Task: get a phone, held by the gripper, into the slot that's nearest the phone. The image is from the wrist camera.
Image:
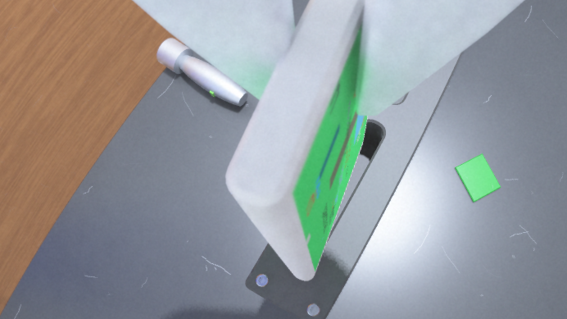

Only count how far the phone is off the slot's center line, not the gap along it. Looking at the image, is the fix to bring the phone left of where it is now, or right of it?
The fix is to bring it right.

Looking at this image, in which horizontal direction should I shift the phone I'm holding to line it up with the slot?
To the right.

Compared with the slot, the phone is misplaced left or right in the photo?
Left

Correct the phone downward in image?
No

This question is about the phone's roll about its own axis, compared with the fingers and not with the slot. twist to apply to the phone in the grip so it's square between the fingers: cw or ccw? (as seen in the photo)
ccw

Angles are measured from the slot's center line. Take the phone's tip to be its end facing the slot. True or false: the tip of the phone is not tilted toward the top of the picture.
True

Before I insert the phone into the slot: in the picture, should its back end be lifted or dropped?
Dropped

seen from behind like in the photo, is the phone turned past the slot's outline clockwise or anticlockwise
anticlockwise

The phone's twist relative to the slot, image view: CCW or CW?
CCW

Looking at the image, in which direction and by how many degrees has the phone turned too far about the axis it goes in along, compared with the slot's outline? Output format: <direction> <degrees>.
counterclockwise 9
